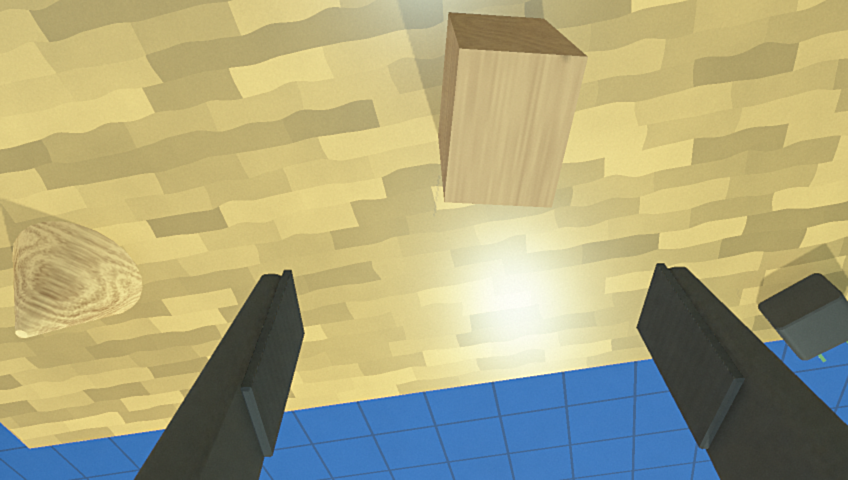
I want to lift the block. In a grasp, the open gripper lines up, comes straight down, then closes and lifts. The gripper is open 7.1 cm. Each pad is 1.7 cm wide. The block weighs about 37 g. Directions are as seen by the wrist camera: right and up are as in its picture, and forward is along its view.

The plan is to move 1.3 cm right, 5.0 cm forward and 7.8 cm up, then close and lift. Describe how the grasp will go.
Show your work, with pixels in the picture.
Open fingertips: (383, 26) and (614, 22)
Their height above the table: 0.7 cm
Way in: clear.
The fingers overlap it by 4.1 cm from their tips.
Width at the pads: 3.1 cm
Once gripped, the pads press on it head-on.
Weight: about 37 g
Center of mass: (497, 104), 1.8 cm horizontally from the middle of where it's gripped
The pads can hold that.
Answer: It's held firmly, and lifts cleanly.

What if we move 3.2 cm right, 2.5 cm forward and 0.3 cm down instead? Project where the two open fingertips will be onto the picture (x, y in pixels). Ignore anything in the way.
(449, 299) and (725, 294)

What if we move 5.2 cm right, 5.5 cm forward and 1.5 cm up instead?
(507, 232) and (730, 228)
